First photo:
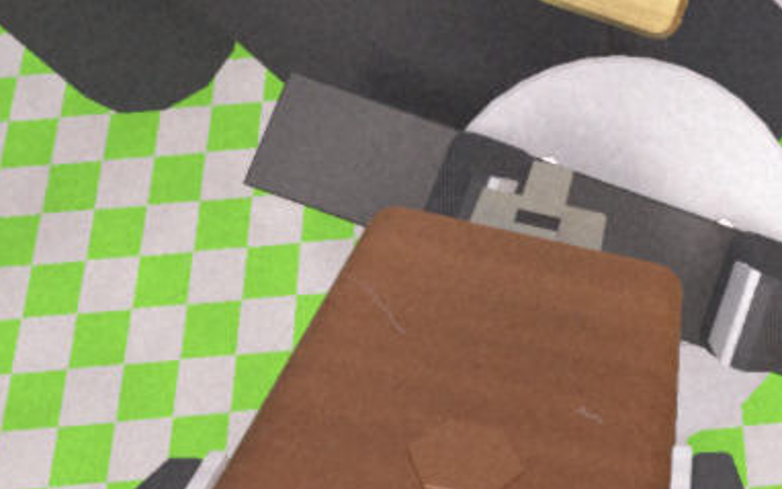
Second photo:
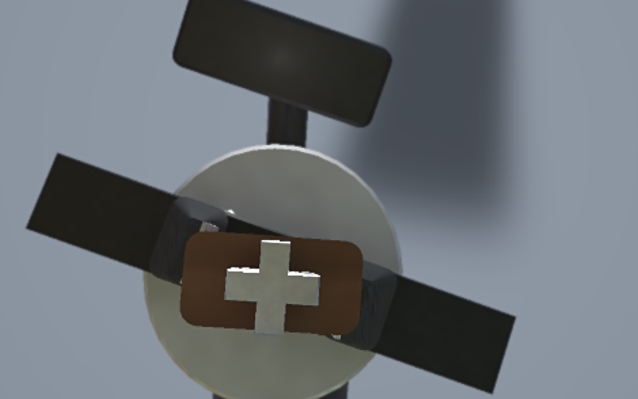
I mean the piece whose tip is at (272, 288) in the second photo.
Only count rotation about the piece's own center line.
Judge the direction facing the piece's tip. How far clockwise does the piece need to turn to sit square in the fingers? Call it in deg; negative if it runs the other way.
15
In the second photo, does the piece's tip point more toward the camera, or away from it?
toward
